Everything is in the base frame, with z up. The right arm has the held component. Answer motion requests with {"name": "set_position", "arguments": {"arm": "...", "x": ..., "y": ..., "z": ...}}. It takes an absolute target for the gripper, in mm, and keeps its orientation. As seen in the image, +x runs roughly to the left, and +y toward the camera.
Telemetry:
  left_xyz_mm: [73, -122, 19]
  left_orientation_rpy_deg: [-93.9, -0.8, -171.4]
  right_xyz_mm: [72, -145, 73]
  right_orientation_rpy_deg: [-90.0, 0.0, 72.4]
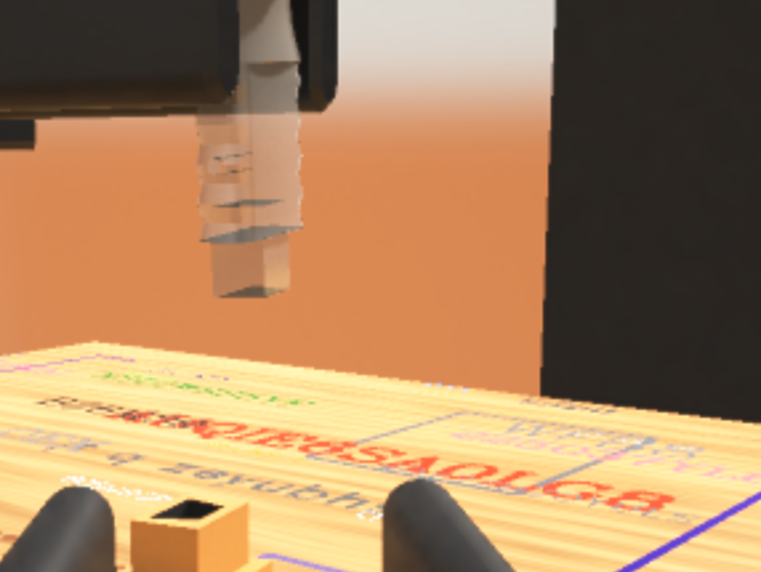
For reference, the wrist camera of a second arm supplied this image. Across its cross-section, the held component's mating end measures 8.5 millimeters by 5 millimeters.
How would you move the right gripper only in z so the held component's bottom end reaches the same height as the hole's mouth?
{"name": "set_position", "arguments": {"arm": "right", "x": 72, "y": -145, "z": 50}}
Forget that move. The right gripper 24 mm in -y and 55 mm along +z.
{"name": "set_position", "arguments": {"arm": "right", "x": 72, "y": -169, "z": 128}}
